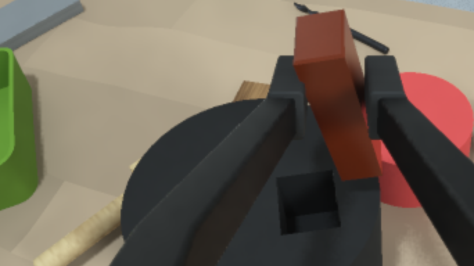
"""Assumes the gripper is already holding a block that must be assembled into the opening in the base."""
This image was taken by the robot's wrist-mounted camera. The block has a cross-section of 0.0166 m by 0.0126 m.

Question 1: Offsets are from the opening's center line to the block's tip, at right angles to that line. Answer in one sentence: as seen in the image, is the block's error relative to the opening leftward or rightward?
Its error is rightward.
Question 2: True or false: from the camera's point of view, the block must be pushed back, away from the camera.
False
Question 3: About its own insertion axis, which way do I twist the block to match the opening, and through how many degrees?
Counterclockwise, through 8.1 degrees.
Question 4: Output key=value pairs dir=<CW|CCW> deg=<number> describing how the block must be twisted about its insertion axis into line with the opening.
dir=CCW deg=8.1
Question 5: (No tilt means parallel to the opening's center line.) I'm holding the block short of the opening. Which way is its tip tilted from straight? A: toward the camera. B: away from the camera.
B
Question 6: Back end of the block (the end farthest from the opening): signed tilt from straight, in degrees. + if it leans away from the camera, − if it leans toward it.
-4.9°
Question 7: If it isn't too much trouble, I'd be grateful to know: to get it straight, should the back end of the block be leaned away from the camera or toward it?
Away
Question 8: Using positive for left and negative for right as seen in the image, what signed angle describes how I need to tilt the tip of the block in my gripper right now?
9.1°
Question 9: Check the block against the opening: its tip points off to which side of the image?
Right
